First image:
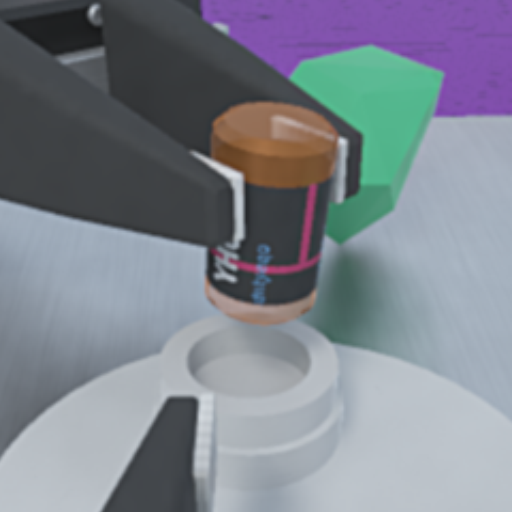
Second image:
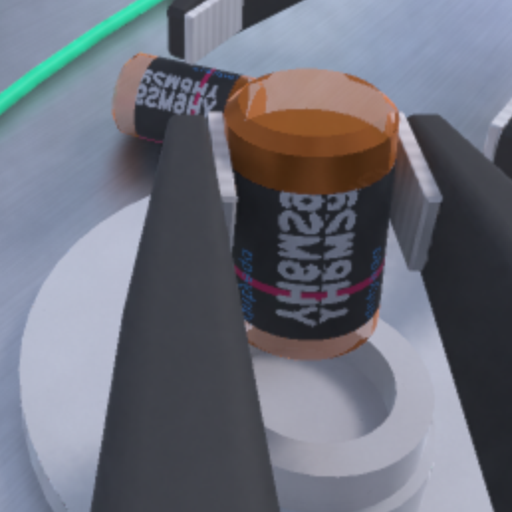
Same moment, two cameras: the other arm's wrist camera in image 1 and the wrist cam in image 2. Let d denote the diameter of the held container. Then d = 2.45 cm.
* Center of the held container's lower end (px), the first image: (259,299)
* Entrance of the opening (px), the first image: (248,359)
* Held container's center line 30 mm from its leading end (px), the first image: (272,170)
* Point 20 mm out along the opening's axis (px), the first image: (249,284)
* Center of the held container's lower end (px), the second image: (300,316)
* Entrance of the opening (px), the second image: (310,375)
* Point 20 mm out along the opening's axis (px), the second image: (324,288)
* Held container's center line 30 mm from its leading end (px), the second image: (308,159)
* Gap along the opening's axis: 1.5 cm
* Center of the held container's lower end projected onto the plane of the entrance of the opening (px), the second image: (291,378)
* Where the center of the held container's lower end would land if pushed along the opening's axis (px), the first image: (258,353)
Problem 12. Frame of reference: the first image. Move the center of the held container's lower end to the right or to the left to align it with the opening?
Left
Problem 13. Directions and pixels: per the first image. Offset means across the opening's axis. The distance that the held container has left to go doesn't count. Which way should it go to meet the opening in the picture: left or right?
Left
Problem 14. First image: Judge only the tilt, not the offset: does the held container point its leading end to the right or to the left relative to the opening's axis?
Left
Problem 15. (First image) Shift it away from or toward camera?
Toward
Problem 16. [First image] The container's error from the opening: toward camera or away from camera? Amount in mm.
Away from camera, 3 mm.
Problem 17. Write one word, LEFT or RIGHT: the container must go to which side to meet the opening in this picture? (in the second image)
RIGHT
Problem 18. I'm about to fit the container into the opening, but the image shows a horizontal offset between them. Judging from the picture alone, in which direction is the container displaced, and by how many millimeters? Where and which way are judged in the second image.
Left, 3 mm.
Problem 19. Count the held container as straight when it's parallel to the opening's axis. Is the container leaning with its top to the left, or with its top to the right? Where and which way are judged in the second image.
Top to the left
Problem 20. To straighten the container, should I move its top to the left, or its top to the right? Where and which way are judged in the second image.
Top to the right
